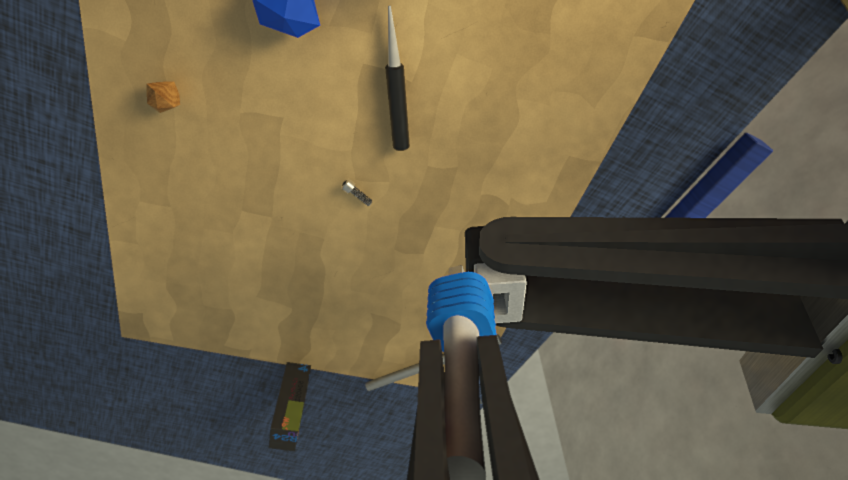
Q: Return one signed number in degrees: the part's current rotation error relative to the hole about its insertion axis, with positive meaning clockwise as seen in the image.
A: -15
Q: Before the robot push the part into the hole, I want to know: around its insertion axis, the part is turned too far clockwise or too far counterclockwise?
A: Too far counterclockwise
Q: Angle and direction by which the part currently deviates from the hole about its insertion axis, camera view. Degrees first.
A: 15° counterclockwise
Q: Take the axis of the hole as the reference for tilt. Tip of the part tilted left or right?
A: Right
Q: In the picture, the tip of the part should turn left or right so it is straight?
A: left
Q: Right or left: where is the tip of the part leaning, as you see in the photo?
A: right
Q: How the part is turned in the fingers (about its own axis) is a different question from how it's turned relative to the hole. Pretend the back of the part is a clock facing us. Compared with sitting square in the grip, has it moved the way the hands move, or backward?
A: It has moved backward, 13°.
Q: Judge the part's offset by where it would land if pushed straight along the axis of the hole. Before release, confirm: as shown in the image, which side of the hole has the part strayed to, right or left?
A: Left
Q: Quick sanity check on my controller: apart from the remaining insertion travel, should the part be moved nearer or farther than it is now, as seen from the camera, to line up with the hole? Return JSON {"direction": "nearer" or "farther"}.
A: {"direction": "farther"}
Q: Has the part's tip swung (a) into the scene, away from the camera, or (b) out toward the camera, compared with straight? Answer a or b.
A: a
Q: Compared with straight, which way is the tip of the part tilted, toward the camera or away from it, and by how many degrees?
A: Away from the camera, 11°
